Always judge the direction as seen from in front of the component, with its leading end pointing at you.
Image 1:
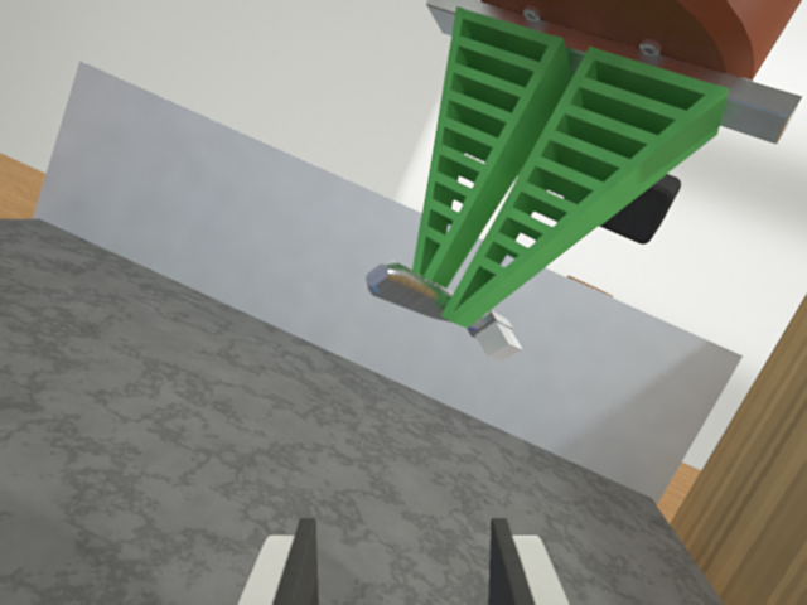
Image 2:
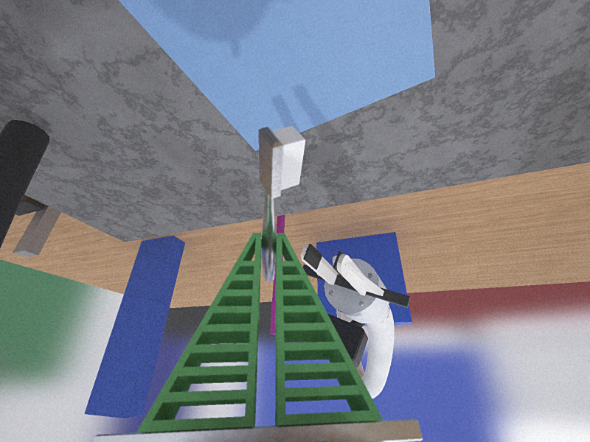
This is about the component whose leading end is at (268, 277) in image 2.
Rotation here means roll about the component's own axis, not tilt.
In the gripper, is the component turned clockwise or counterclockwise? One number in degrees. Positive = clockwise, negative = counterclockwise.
27
